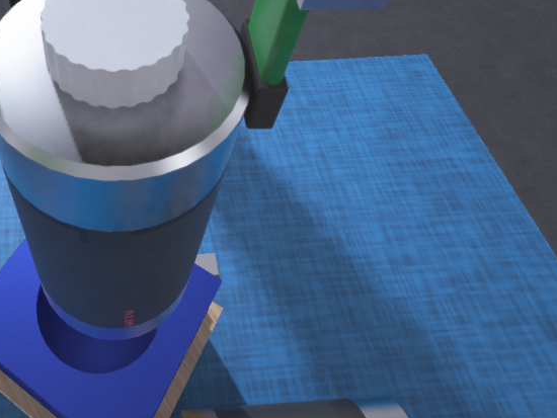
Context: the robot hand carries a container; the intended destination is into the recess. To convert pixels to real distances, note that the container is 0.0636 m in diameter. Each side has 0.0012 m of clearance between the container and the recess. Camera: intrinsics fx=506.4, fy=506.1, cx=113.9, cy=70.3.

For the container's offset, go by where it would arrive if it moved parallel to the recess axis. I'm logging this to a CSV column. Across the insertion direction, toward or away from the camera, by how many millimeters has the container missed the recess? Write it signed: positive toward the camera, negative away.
1.9
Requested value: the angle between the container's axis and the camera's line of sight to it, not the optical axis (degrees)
20 degrees
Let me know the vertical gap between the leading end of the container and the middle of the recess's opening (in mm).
65.2 mm
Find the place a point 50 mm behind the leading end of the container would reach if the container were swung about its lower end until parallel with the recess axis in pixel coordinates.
(114, 207)
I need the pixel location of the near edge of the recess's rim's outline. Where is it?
(101, 373)
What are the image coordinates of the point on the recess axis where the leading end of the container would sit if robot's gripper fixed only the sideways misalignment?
(95, 255)
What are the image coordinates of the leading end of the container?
(114, 259)
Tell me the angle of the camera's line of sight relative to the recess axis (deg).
16 degrees
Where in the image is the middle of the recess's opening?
(99, 301)
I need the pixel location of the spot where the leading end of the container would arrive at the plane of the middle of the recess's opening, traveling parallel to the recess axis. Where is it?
(114, 304)
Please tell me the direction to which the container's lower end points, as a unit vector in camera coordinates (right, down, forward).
[0.00, 0.65, 0.76]
